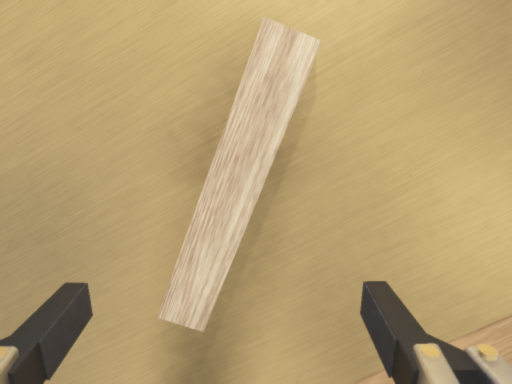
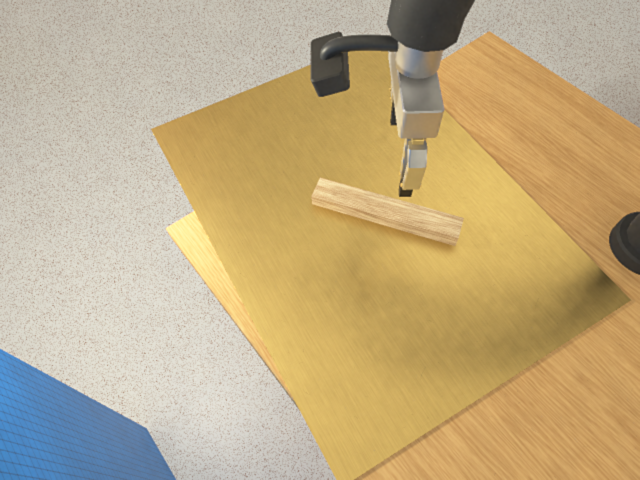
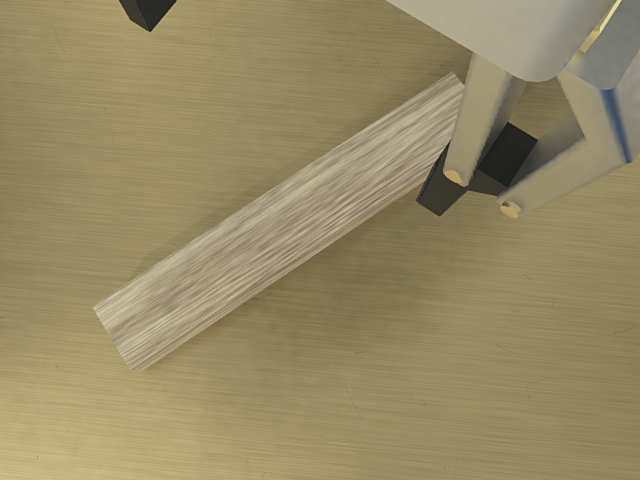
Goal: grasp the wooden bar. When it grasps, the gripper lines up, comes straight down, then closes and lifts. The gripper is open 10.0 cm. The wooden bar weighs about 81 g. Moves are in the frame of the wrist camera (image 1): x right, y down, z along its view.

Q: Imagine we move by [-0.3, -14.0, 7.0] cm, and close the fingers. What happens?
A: A finger catches its edge, and pushes it aside.

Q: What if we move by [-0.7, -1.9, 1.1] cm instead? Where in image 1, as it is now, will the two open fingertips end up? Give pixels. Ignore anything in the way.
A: [85, 243] and [335, 242]
